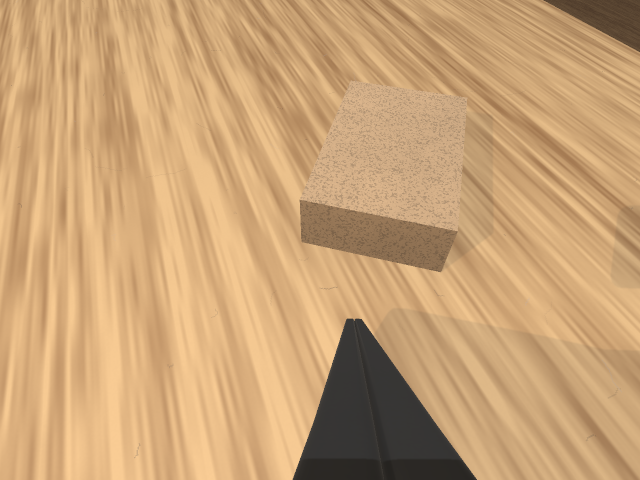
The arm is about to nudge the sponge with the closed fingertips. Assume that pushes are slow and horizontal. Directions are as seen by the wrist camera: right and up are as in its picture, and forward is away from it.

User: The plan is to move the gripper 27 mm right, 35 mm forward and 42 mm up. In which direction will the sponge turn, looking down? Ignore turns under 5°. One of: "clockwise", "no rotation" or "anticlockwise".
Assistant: anticlockwise

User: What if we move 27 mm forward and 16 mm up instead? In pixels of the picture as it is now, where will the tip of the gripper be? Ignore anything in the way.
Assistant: (347, 278)

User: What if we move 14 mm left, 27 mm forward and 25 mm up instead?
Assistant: (312, 255)
